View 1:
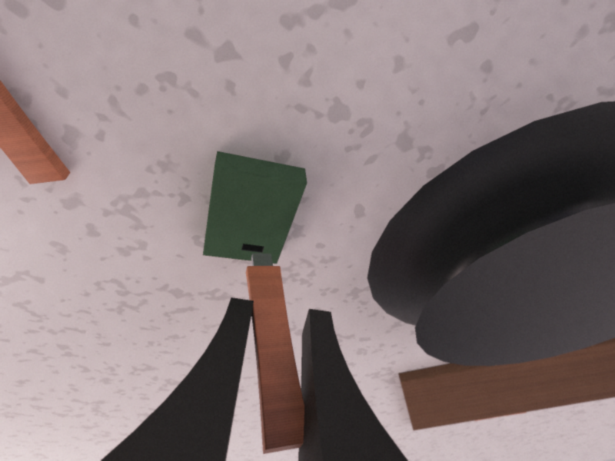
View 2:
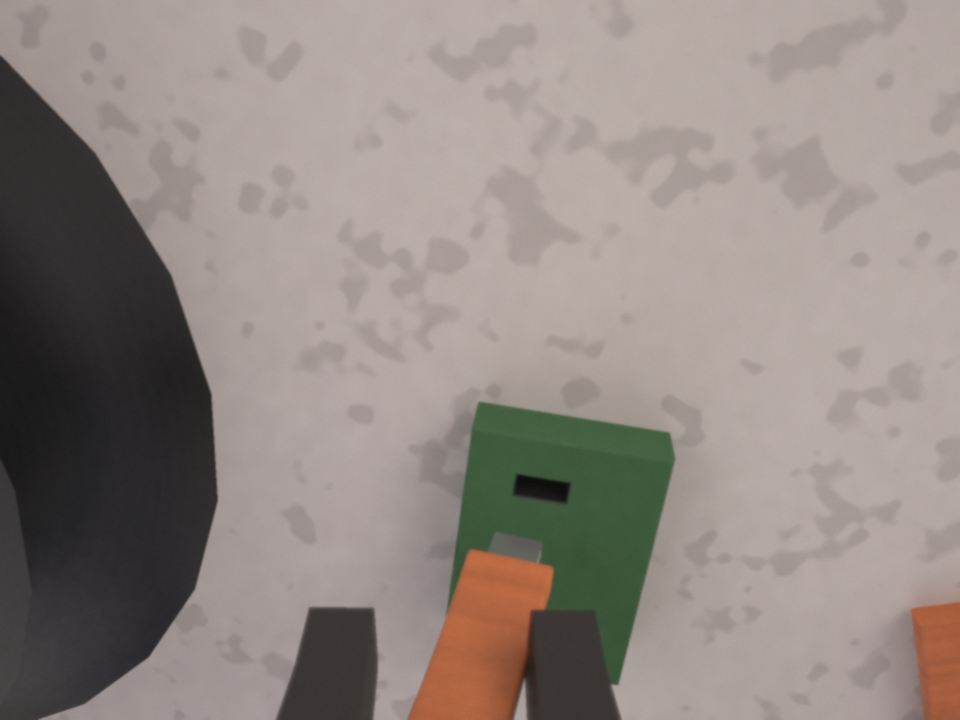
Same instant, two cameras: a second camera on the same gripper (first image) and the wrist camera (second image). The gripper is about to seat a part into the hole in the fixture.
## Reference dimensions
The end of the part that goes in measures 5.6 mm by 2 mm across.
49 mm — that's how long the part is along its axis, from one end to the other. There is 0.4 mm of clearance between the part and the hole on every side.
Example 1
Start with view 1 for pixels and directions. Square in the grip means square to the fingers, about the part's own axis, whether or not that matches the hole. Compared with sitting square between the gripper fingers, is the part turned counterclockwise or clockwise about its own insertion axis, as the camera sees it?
Clockwise
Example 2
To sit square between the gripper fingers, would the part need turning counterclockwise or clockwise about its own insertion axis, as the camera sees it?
Counterclockwise
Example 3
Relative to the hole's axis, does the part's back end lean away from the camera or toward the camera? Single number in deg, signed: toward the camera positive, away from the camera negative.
-1
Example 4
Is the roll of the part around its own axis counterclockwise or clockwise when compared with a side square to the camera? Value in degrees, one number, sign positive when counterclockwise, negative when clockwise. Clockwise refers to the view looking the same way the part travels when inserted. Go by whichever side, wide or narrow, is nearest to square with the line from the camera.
-14
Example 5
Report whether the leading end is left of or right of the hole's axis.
Right
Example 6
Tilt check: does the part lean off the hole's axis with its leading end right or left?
Left
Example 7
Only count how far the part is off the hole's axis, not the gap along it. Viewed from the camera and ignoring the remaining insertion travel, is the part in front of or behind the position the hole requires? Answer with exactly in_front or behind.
in_front
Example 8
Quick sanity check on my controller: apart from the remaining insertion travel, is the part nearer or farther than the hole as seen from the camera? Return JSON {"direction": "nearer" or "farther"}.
{"direction": "nearer"}
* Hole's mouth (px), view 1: x=252, y=248
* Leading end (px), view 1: x=261, y=255
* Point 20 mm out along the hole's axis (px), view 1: x=250, y=304
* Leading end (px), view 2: x=518, y=543
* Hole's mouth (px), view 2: x=541, y=489
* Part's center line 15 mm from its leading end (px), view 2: x=490, y=631
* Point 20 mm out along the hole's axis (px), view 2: x=532, y=598
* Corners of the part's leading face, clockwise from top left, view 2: x=495, y=531, x=542, y=541, x=540, y=556, x=493, y=546
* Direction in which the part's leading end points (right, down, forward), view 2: [0.22, -0.38, 0.90]
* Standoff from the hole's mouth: 0.59 cm
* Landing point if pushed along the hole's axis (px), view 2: x=521, y=515
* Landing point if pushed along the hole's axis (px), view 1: x=261, y=240
